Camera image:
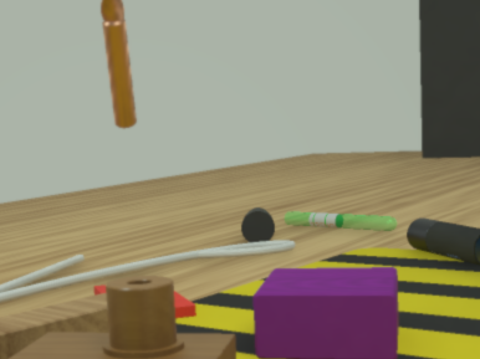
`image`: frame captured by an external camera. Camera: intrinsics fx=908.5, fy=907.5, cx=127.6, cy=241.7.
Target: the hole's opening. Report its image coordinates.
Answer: (139, 281)

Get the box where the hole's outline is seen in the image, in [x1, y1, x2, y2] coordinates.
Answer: [127, 279, 151, 284]

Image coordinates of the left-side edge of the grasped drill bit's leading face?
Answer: (117, 125)

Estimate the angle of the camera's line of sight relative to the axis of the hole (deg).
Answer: 79

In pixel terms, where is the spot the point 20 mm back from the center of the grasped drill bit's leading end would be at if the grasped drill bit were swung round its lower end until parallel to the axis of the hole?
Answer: (121, 50)

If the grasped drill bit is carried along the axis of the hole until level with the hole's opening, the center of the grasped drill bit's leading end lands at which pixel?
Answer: (136, 282)

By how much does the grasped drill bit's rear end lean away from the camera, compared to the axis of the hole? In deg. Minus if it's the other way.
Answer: -23

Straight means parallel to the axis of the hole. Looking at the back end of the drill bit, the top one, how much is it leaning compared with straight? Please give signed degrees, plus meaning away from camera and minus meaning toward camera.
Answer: -23°

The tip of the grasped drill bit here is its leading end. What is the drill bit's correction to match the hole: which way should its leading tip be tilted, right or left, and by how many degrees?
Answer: Left, 3 degrees
